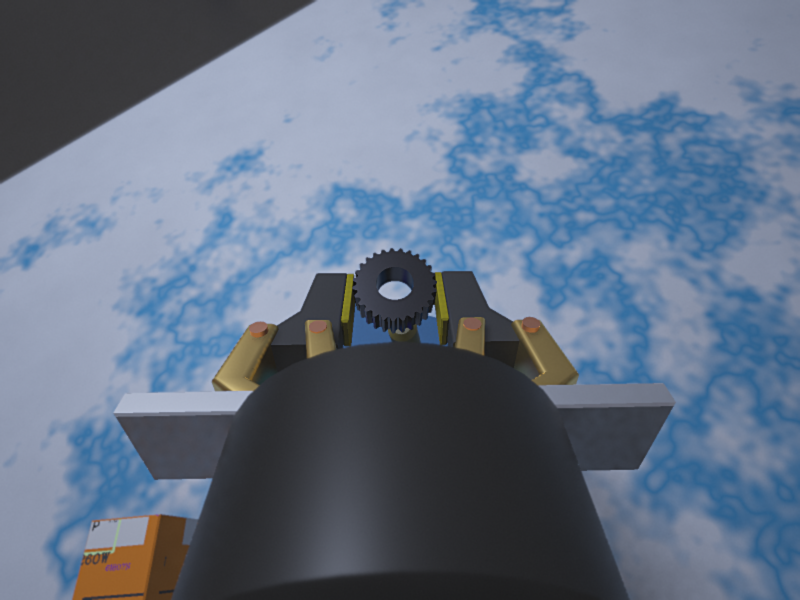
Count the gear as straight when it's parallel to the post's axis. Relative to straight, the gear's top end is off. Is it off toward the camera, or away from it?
toward
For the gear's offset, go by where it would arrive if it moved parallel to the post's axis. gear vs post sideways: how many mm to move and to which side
0.8 mm, left
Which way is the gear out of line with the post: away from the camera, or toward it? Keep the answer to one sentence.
It is out of line toward the camera.
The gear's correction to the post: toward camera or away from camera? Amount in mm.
Away from camera, 1.5 mm.
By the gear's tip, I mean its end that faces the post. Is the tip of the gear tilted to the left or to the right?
The tip is tilted to the left.
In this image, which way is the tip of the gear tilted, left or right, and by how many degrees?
Left, 7 degrees
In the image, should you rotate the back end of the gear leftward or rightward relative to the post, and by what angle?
Leftward, 7°
